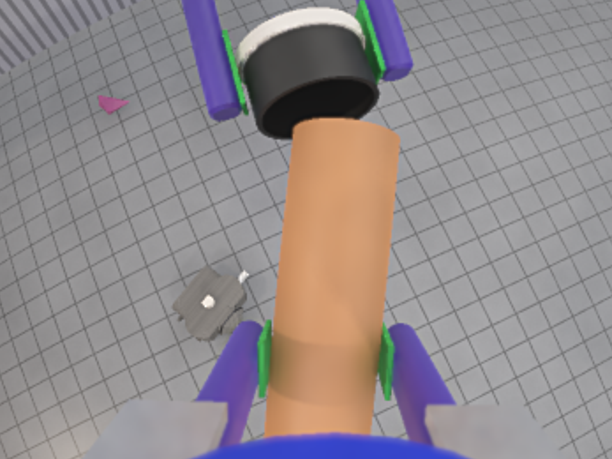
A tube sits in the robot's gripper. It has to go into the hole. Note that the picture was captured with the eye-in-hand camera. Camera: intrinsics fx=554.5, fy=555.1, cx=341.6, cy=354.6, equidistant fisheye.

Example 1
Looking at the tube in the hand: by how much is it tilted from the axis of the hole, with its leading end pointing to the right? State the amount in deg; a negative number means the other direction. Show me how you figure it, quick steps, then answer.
Leading end at (346, 135)
50 mm back along its center line: (331, 289)
If it were straight, that would be at (391, 283)
The difference has a component of 60.8 px to the left
At about 3.25 px/mm, that's 60.8 / 3.25 = 18.7 mm
Its back end leans asin(18.7 / 50) = 22° that way, so its leading end points to the right
Answer: 22
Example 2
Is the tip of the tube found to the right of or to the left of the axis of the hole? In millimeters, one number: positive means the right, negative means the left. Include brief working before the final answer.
Leading end at (346, 135), hole at (318, 110)
Gap along the axis ≈ 11.1 mm
Pushed straight in, it lands at (337, 106)
Its miss has a component of 19.2 px to the right
Scale that way ≈ 3.08 px/mm
Offset = 19.2 / 3.08 = 6.2 mm
Answer: 6.2
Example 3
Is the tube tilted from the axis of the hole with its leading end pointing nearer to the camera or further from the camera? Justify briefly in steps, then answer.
If it were straight, the tube would be seen about 67° from end-on
It's seen about 73° from end-on
Its back end leans 73 - 67 = 6° further from the camera, so its leading end points nearer to the camera
Answer: Nearer
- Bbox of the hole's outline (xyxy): [261, 79, 374, 137]
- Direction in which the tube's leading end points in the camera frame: [0.10, -0.99, -0.10]
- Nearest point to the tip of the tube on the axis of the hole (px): (327, 139)
